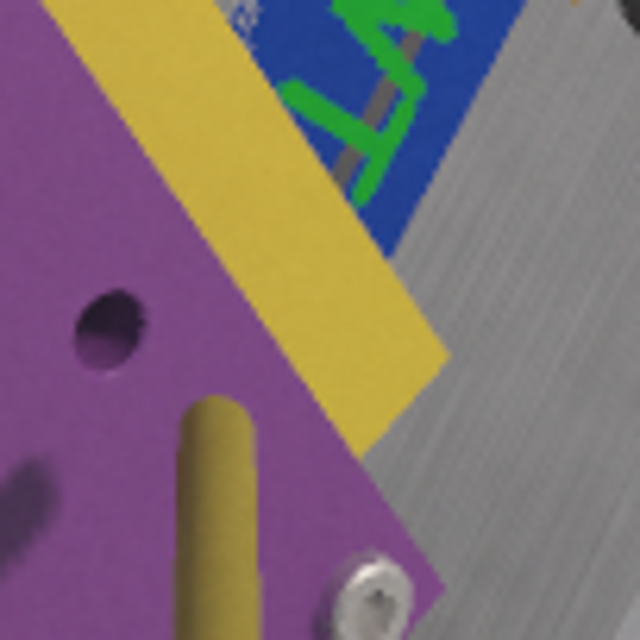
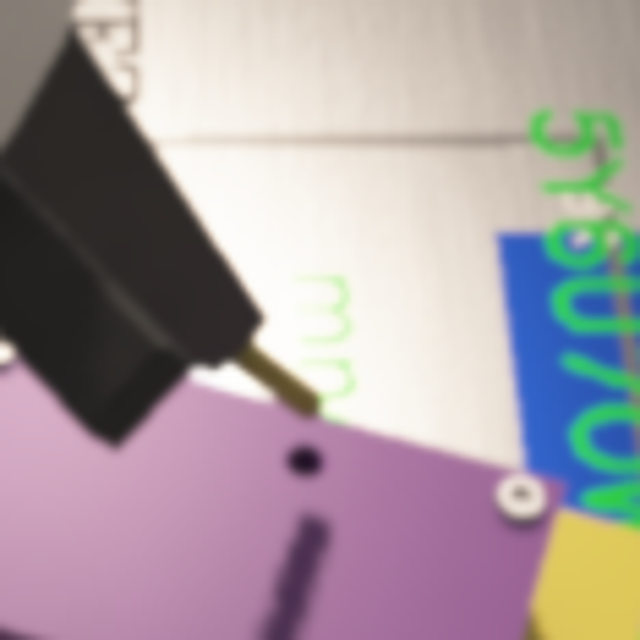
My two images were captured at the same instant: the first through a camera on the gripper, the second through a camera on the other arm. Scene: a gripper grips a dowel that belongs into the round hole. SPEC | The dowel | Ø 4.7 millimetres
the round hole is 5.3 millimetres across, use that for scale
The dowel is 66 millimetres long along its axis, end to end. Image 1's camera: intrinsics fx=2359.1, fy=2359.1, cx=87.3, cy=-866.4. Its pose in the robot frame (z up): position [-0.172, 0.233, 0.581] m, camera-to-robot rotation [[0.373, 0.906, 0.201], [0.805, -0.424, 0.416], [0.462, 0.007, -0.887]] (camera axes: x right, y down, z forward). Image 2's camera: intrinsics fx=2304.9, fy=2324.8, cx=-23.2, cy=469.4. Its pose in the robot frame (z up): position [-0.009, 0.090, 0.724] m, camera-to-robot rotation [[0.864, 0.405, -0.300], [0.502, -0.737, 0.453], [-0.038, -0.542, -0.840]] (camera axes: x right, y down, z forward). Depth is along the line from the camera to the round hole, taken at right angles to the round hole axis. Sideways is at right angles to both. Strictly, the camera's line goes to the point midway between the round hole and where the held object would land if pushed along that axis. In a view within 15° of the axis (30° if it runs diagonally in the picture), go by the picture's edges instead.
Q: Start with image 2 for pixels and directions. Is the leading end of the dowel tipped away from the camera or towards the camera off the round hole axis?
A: away
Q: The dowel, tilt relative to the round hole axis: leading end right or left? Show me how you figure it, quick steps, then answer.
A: Leading end at (309, 402)
20 mm back along its center line: (261, 367)
If it were straight, that would be at (322, 316)
The difference has a component of 52.9 px left
At about 7.65 px/mm, that's 52.9 / 7.65 = 6.9 mm
Its rear end leans asin(6.9 / 20) = 20° that way, so its leading end points right
Answer: right
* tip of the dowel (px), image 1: (216, 434)
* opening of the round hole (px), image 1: (110, 334)
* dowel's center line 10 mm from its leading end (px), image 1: (216, 533)
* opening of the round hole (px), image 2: (305, 461)
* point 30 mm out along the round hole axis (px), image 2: (323, 337)
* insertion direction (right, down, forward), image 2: [0.04, 0.54, 0.84]
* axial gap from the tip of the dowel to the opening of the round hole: 14.4 mm
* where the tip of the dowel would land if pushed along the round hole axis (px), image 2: (301, 459)
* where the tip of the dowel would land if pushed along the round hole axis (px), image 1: (106, 327)
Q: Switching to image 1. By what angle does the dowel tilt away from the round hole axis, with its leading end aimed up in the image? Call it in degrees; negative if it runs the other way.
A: 22
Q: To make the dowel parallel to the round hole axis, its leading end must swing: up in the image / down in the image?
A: down
